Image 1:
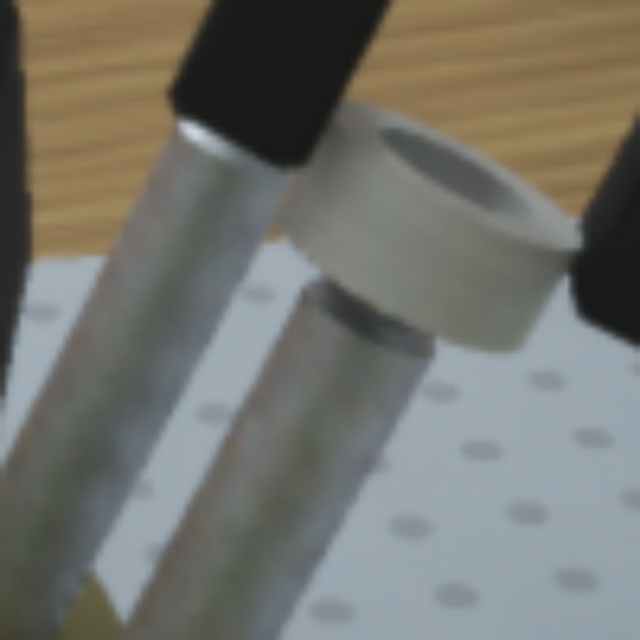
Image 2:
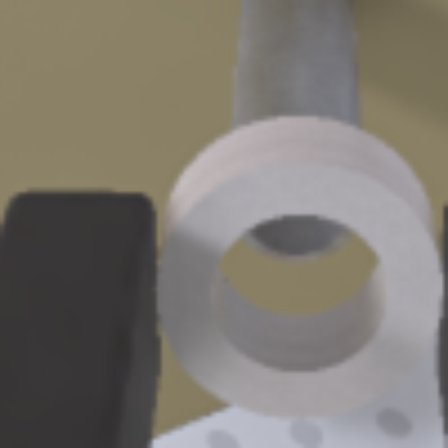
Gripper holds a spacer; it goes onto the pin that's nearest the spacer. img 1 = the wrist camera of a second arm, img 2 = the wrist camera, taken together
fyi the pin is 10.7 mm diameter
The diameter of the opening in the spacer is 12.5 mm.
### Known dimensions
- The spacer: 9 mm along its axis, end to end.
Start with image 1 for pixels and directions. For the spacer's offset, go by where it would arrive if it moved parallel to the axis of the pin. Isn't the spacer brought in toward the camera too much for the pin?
Yes
